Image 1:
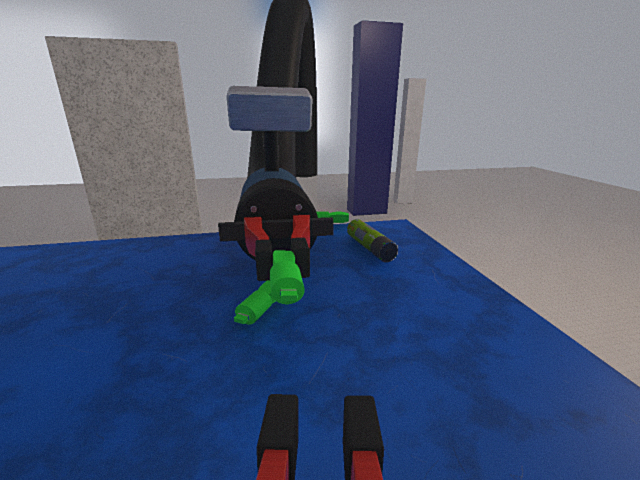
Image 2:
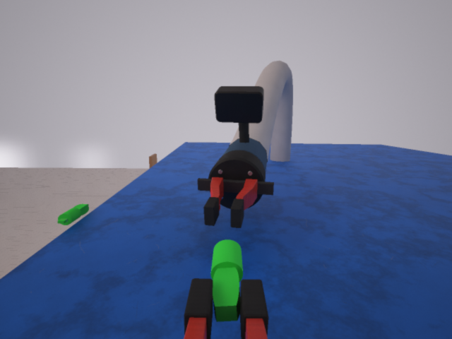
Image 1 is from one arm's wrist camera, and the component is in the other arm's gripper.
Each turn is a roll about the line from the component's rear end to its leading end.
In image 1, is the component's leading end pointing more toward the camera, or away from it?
Toward

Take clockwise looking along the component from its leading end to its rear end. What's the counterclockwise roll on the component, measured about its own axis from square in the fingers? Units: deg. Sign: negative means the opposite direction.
-5
